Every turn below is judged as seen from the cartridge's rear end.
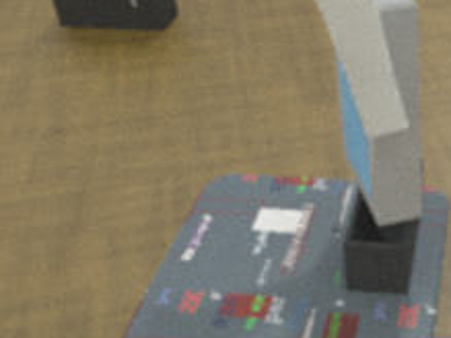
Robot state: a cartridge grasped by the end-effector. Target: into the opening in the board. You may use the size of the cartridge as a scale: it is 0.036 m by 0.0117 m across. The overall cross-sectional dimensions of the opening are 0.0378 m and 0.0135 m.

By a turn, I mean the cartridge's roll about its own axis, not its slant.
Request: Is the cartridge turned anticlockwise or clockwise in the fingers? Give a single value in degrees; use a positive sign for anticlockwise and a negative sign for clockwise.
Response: 10.2
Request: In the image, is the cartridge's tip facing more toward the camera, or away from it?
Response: Away
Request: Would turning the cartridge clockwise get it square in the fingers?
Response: Yes
